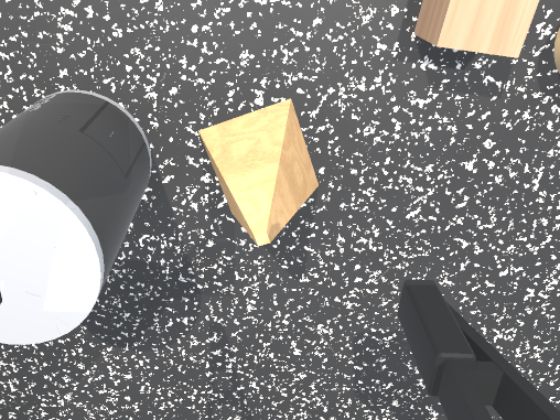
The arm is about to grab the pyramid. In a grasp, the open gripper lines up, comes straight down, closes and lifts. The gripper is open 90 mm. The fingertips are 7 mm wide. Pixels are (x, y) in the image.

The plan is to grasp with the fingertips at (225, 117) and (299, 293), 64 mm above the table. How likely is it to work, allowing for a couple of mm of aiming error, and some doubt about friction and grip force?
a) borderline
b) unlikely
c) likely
c
